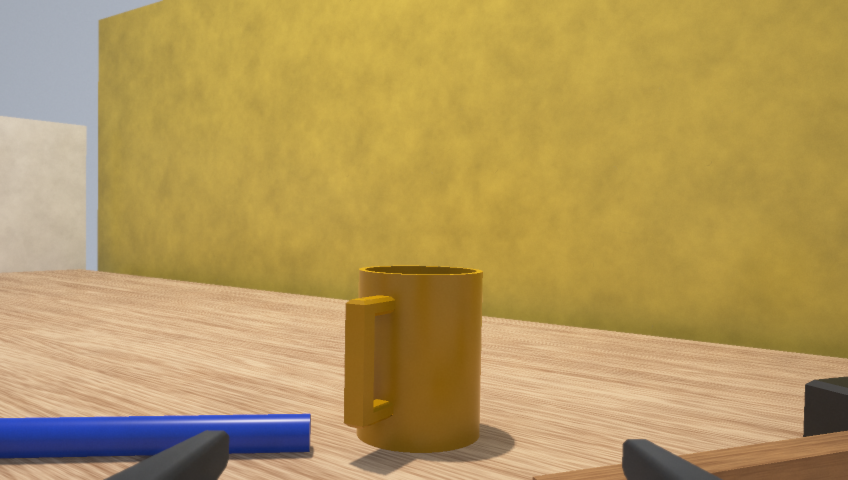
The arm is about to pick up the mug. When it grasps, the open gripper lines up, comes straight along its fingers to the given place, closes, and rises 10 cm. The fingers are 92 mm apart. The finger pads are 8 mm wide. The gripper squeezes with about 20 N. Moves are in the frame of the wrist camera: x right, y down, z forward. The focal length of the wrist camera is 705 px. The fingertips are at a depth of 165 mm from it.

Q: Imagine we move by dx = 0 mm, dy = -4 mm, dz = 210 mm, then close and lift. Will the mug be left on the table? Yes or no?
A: No

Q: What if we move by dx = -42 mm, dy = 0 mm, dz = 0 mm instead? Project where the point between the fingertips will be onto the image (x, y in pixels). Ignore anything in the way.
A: (245, 451)

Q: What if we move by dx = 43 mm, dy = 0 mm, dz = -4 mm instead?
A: (613, 456)

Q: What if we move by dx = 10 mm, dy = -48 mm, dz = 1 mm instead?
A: (466, 245)

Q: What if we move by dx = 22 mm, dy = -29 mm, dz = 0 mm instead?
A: (521, 326)
